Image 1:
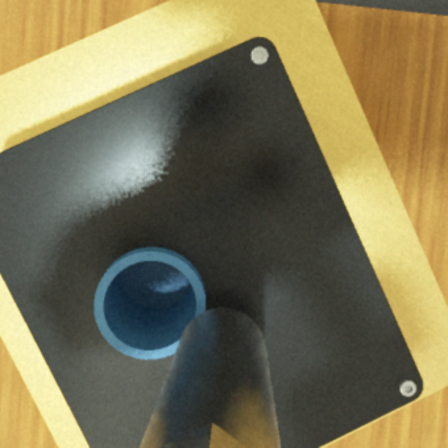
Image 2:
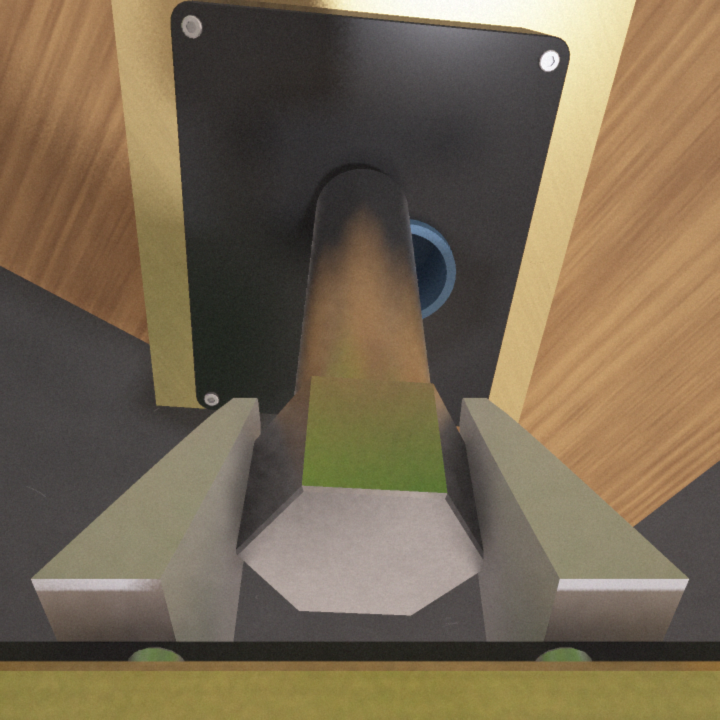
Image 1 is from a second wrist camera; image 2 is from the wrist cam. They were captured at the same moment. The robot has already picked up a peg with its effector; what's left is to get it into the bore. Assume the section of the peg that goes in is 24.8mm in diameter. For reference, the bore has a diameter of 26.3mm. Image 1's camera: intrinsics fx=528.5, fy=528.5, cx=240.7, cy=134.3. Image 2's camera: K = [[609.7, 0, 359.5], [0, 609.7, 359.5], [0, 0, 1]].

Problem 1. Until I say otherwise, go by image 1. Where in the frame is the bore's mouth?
(150, 305)
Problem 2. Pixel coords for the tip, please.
(222, 350)
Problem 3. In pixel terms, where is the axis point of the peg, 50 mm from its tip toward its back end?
(213, 437)
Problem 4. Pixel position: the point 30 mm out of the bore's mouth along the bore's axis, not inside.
(138, 356)
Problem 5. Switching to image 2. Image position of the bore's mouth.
(402, 275)
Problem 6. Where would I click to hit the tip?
(362, 209)
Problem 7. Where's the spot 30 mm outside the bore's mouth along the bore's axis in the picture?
(409, 324)
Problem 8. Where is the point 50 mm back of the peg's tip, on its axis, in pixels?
(362, 322)
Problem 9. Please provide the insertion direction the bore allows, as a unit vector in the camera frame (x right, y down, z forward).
[0.00, -0.53, 0.85]
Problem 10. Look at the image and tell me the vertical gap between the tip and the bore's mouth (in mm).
3.3 mm
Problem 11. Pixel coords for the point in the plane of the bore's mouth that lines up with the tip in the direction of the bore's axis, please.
(362, 206)
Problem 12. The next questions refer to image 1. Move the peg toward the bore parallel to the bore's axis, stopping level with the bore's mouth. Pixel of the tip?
(221, 345)
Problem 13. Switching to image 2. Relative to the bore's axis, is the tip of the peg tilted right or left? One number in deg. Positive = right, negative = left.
1
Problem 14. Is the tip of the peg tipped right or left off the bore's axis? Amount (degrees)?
right, 1°
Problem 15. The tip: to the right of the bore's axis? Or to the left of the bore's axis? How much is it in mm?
left, 9.6 mm
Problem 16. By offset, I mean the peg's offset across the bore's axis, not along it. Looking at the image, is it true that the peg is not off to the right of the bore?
Yes
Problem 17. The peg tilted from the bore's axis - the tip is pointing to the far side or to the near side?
near side
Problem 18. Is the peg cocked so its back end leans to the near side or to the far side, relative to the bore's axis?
far side
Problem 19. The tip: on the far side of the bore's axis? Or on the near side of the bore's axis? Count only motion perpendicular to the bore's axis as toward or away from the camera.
near side
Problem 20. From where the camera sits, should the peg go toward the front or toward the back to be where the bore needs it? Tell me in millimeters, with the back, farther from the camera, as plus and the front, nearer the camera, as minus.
+21.9 mm
